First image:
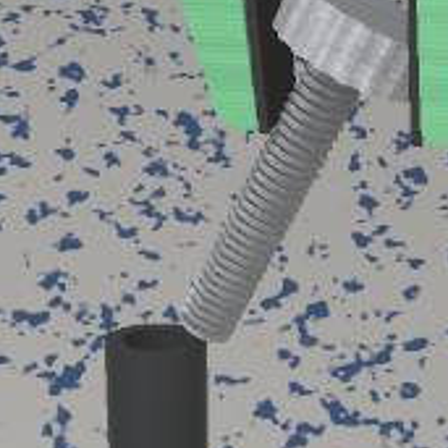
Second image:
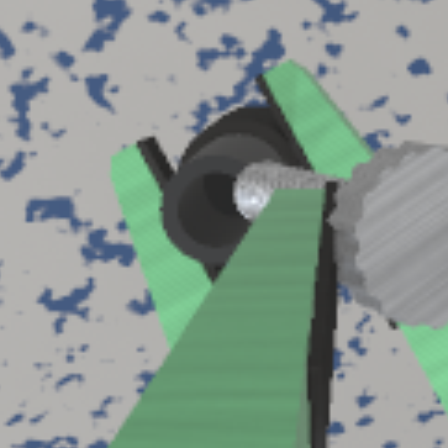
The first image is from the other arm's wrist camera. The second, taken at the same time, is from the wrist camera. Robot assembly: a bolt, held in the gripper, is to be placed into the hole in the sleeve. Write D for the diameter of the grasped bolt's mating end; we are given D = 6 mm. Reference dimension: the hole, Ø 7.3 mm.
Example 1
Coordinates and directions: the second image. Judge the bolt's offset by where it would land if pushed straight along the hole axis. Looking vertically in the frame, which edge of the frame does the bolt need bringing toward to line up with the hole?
The bottom edge
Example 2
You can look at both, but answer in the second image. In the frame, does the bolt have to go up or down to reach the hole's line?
It has to go down in the frame.
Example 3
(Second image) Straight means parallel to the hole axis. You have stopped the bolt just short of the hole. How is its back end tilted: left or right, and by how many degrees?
Right, 27°
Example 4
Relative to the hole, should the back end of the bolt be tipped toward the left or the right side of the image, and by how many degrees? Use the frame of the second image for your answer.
Toward the left side, 27 degrees
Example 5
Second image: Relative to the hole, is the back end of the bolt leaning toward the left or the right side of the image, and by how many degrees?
Toward the right side, 27 degrees
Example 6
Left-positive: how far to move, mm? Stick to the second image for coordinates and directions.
4.5 mm
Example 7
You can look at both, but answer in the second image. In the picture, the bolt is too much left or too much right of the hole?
Too much right
